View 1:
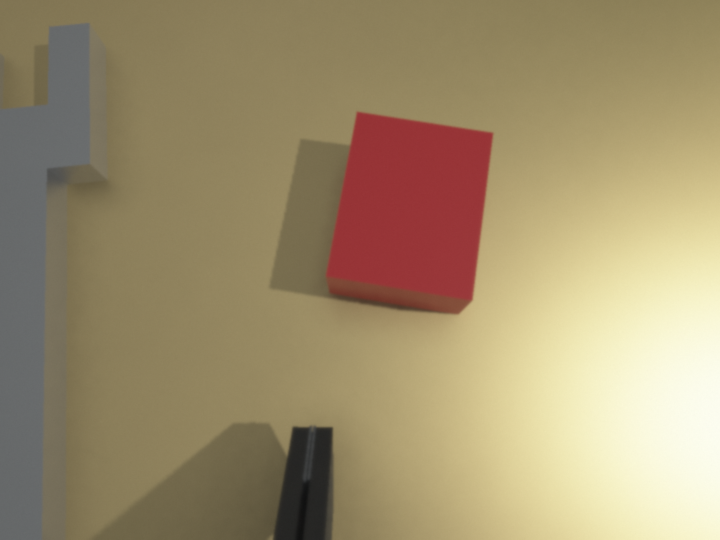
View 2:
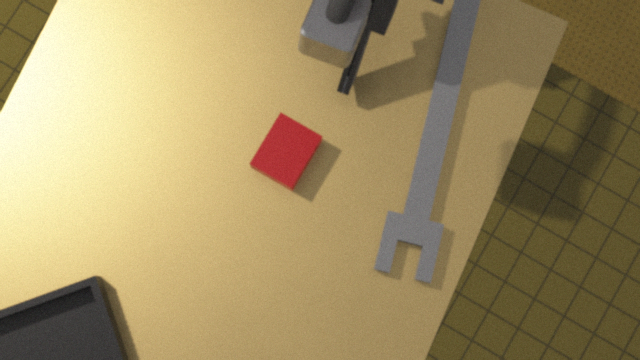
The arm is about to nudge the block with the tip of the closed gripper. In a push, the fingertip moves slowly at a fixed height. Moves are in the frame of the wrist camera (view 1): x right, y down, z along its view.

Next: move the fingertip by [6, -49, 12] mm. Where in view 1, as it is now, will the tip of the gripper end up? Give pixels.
[339, 255]

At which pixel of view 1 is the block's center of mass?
[408, 215]

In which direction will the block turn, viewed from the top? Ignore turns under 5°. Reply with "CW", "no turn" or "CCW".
CW

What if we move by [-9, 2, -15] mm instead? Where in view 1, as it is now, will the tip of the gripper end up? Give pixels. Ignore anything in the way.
[262, 498]
